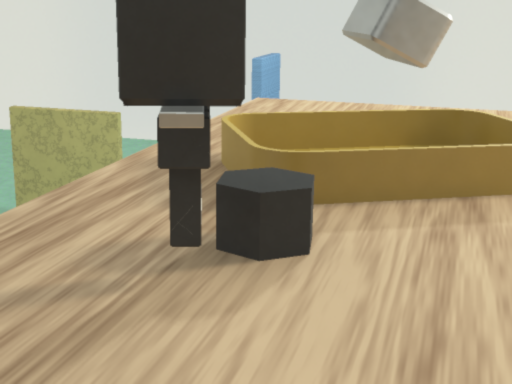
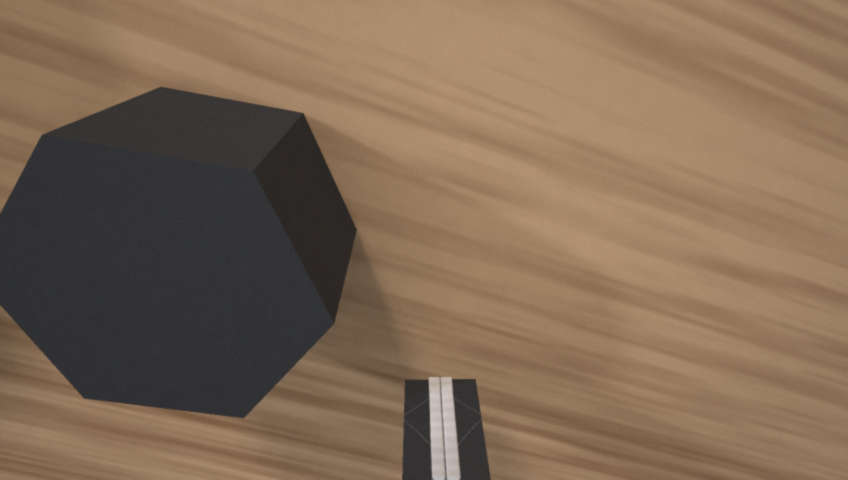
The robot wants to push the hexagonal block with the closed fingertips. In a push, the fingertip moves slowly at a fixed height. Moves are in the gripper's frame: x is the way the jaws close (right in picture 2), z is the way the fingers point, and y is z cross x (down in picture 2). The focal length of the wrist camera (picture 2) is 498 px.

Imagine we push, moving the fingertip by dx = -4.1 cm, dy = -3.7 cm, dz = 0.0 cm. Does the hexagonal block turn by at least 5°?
No
